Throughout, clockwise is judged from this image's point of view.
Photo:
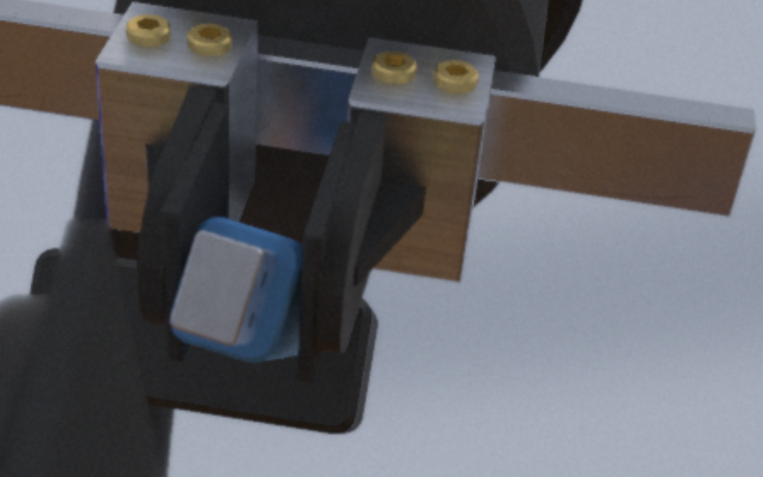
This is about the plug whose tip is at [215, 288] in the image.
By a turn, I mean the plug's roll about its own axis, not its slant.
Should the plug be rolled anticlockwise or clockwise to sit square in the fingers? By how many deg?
Anticlockwise, 8°
